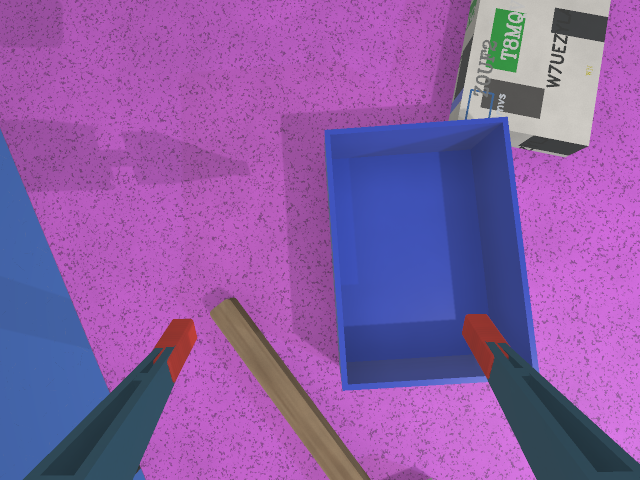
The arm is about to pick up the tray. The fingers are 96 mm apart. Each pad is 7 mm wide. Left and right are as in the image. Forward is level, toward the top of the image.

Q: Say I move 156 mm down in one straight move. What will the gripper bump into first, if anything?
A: Nothing
